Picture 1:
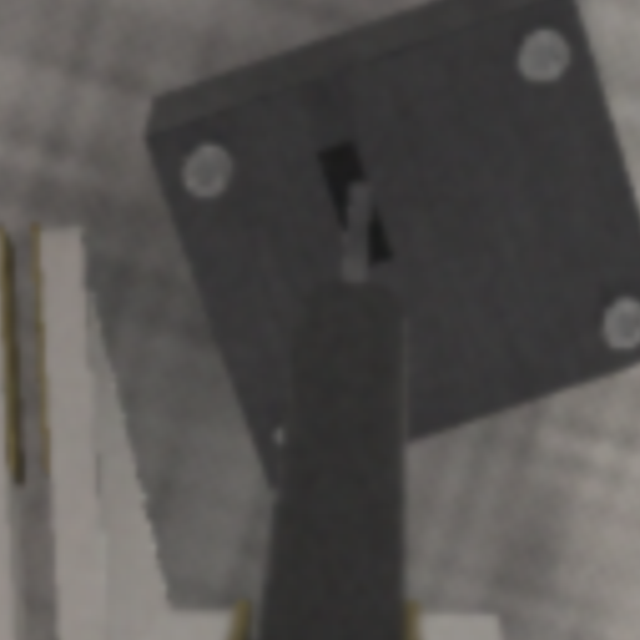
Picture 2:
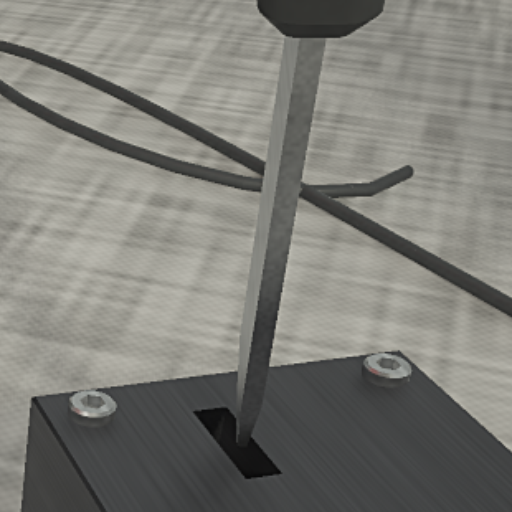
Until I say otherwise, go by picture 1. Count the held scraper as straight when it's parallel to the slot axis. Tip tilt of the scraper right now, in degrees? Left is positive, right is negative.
-4°

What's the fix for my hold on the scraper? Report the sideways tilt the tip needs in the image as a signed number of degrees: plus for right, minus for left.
-4°

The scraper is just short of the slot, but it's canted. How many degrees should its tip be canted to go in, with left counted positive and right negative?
+4°

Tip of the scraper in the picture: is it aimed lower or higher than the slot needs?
higher

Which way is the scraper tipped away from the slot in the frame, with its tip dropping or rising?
rising

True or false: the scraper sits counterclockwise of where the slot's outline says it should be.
False.

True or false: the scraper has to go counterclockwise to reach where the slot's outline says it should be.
True.

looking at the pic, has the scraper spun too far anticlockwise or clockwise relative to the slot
clockwise
